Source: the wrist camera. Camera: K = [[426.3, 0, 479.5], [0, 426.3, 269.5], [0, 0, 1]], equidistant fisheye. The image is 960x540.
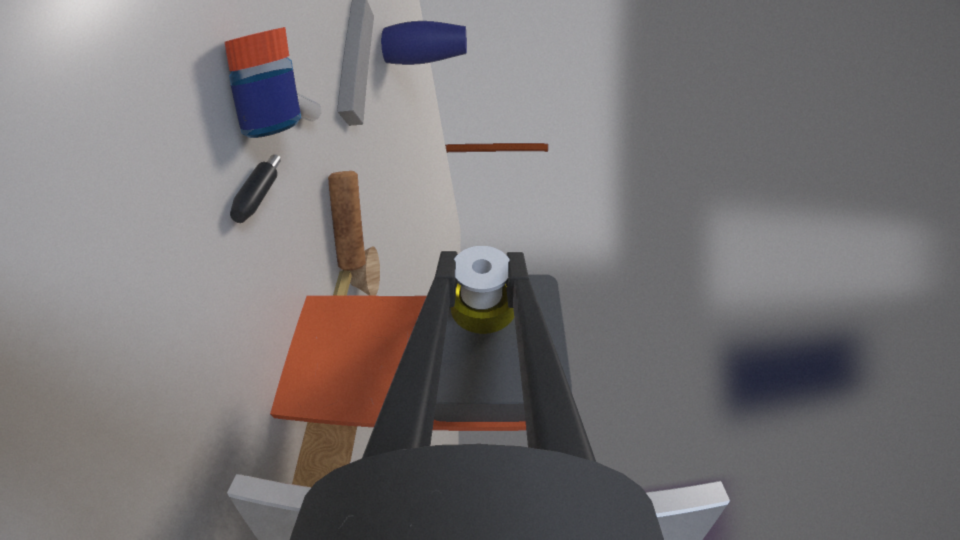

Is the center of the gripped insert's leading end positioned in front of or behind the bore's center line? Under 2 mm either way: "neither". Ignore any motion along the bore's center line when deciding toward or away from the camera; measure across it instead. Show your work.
Leading end at (481, 292), bore at (483, 290)
Gap along the axis ≈ 0.5 mm
Pushed straight in, it lands at (481, 293)
Its miss has a component of 2.6 px toward the viewer
Scale that way ≈ 1.79 px/mm
Offset = 2.6 / 1.79 = 1.5 mm
Final answer: neither
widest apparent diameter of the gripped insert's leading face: 41 px
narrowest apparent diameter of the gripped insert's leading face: 31 px
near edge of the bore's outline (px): (483, 310)
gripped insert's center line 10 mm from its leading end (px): (481, 277)
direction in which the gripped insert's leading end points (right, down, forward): [-0.01, 0.68, 0.73]
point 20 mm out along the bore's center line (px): (481, 257)
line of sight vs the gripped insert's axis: 40°
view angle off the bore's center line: 41°
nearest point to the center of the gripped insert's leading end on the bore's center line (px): (483, 290)
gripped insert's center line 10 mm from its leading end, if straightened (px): (480, 276)
